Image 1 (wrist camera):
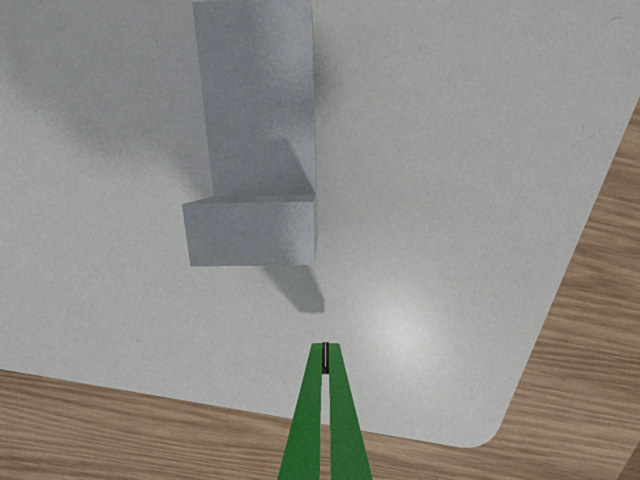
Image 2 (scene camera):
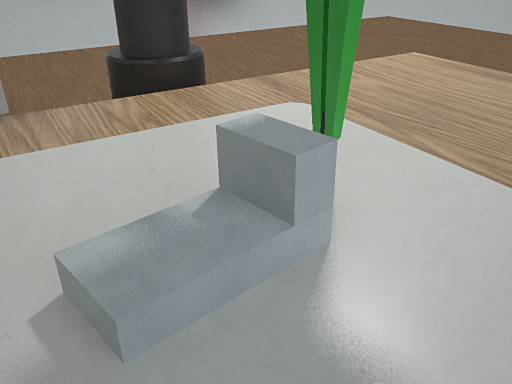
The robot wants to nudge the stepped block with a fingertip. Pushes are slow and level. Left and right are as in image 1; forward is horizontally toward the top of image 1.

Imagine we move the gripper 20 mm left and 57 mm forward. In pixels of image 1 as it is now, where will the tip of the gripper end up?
(279, 228)

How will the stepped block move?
It slides along with almost no turn.

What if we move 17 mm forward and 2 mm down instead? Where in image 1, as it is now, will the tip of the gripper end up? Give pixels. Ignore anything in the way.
(325, 312)

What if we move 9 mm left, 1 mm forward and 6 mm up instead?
(304, 352)

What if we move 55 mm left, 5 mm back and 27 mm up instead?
(182, 399)
